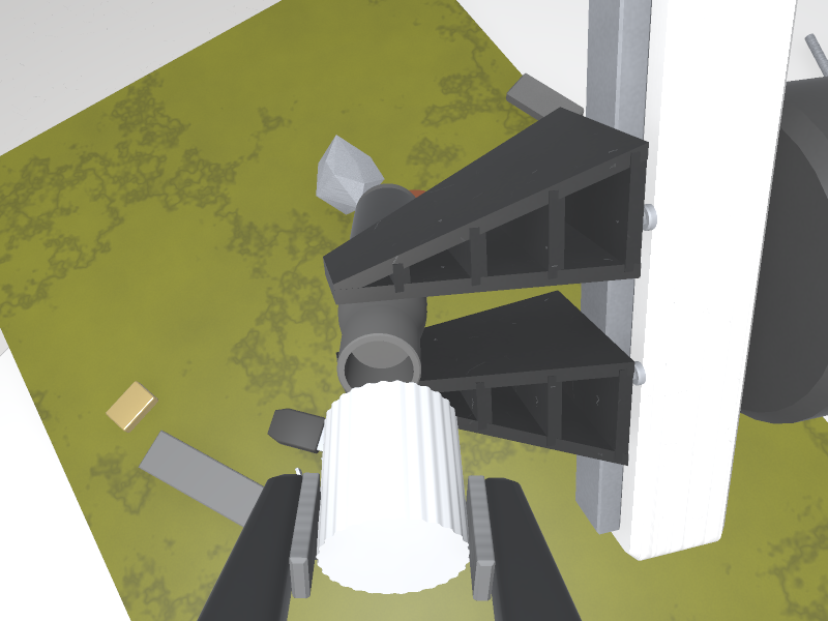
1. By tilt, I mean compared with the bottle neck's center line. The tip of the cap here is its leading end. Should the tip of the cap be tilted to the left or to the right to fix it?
The tip should be tilted to the right.
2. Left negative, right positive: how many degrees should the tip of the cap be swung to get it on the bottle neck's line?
3°
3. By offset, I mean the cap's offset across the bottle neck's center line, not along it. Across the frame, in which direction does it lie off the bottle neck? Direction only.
right
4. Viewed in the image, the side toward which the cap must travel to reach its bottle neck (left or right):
Left
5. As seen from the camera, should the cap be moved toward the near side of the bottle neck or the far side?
near
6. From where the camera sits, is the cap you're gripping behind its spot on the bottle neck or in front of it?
Behind
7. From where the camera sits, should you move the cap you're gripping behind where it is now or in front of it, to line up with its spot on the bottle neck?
In front
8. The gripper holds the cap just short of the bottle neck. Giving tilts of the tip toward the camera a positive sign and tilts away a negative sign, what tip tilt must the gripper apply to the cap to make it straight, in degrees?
-17°
